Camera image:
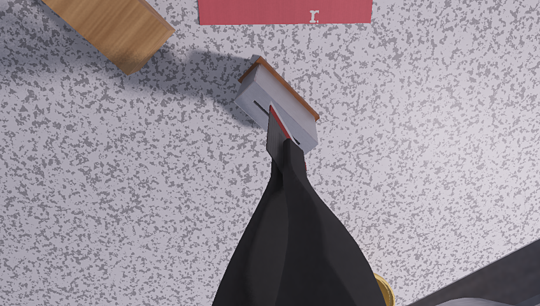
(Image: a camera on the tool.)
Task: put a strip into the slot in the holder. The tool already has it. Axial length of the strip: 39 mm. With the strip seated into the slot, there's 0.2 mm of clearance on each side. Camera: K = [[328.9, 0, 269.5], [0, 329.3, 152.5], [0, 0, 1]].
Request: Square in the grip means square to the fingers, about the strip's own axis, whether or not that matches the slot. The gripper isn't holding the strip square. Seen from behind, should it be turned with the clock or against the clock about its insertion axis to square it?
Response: It should be turned against the clock.

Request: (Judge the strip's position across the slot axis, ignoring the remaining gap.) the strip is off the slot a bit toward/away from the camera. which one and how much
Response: toward, 4 mm

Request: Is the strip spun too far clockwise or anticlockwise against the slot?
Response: clockwise

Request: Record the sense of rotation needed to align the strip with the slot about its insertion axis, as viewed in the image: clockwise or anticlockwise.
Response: anticlockwise

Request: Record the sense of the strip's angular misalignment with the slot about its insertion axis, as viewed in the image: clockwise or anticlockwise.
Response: clockwise

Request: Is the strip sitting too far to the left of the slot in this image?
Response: No

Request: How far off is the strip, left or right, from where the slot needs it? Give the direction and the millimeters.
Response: 5 mm right

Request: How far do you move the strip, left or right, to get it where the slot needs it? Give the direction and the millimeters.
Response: 5 mm left
